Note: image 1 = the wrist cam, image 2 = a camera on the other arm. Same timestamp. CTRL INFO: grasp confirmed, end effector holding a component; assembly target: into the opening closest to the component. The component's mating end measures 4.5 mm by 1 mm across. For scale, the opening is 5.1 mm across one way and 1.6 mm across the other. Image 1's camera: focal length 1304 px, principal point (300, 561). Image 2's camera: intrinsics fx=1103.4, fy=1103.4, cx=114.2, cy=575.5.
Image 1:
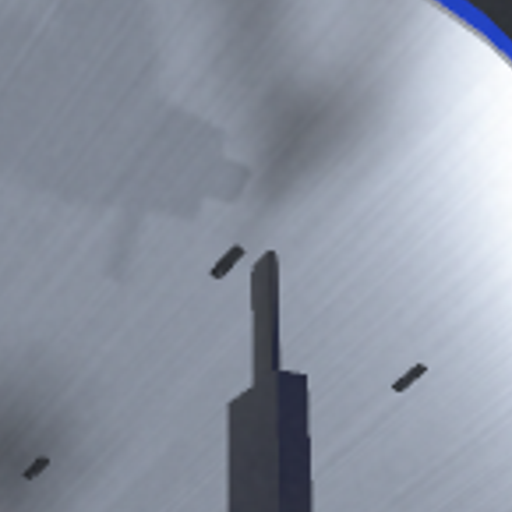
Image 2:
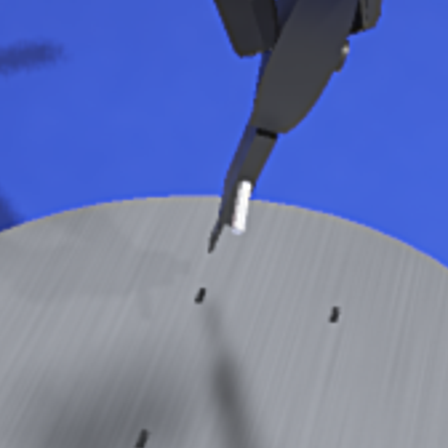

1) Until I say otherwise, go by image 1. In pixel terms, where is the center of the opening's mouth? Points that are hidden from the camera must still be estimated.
(227, 262)

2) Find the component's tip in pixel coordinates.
(264, 258)

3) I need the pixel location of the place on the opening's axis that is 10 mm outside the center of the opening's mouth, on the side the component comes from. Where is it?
(220, 323)

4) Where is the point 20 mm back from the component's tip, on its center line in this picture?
(267, 445)

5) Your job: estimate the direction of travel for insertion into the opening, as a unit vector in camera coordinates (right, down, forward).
[0.04, -0.77, 0.64]

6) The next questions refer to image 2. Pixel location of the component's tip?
(210, 245)

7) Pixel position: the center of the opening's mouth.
(200, 295)

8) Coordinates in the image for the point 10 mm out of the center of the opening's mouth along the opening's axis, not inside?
(201, 251)

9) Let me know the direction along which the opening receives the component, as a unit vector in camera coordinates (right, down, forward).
[0.04, 0.64, 0.77]

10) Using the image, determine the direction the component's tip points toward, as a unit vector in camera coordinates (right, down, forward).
[-0.17, 0.29, 0.94]

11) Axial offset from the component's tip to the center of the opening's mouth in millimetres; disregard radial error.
6.5 mm

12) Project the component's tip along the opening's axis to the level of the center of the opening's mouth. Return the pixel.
(209, 274)

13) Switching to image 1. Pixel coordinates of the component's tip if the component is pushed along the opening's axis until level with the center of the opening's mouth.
(267, 219)

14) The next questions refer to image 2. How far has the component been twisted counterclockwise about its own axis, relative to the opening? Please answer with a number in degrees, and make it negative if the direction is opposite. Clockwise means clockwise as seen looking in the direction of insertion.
8.0

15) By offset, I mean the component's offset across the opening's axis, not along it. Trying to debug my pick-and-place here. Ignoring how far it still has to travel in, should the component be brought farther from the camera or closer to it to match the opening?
Closer

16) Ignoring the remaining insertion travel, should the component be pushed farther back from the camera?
No.

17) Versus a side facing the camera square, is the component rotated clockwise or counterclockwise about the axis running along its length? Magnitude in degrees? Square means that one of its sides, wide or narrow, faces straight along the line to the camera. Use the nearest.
Can't tell exactly from this view: somewhere between 25.0° clockwise and 20.0° counterclockwise. A closer look or another angle would help.

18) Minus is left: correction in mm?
-1.6 mm

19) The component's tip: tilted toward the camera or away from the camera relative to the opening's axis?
away

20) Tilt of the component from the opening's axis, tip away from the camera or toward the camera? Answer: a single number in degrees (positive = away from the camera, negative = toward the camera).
22.3

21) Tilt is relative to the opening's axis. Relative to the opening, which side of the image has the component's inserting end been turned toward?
Left

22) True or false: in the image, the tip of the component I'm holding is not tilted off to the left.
False

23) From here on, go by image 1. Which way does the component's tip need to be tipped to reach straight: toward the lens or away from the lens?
Away from the lens, by 25.3°.

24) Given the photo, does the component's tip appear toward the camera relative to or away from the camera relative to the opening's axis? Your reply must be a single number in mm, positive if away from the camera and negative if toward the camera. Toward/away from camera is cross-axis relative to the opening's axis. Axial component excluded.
-6.1

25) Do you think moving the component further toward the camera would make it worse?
Yes
